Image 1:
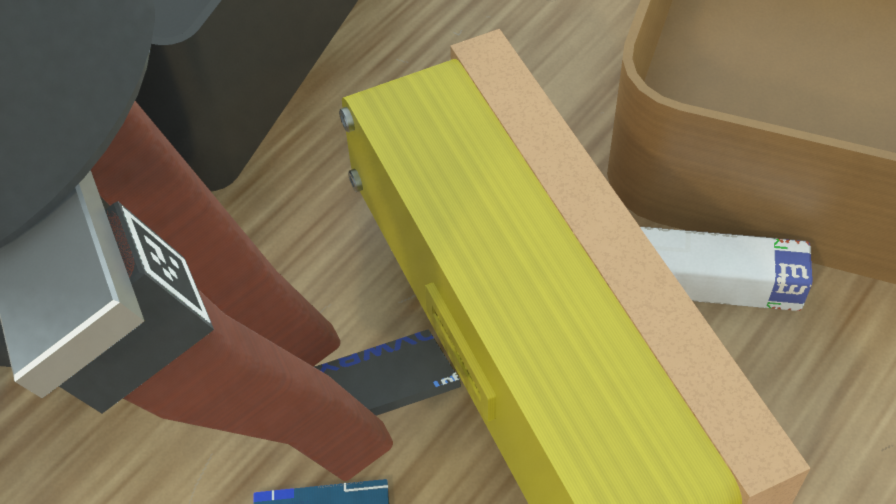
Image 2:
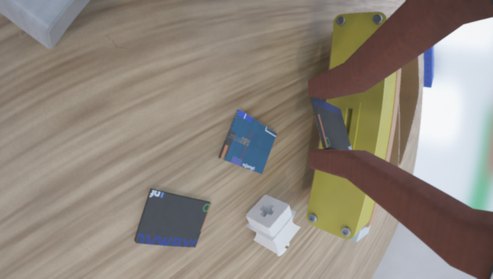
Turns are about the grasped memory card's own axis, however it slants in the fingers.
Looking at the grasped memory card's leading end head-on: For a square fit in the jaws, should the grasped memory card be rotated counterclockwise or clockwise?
Counterclockwise
